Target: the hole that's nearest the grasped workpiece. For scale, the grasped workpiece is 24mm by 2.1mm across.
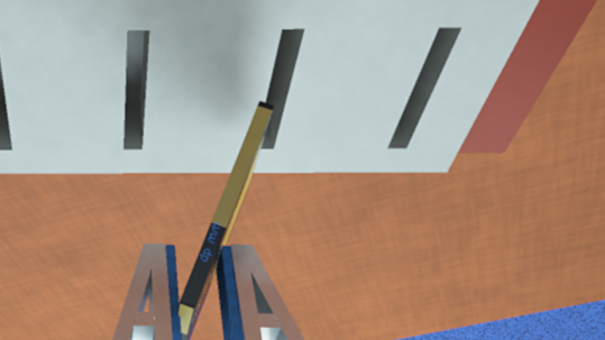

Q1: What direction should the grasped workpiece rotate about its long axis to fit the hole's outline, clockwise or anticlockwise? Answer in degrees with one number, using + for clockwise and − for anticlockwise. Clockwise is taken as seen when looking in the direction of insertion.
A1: -1
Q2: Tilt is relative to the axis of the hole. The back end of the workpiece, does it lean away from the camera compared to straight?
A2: Yes
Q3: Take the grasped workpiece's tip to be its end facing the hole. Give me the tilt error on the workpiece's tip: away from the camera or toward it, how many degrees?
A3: Toward the camera, 6°
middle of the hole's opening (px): [277, 94]
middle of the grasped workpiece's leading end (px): [253, 147]
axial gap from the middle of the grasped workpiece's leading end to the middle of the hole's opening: 11.8 mm
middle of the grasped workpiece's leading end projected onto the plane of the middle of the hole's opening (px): [245, 94]
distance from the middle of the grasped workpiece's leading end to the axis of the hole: 5.2 mm
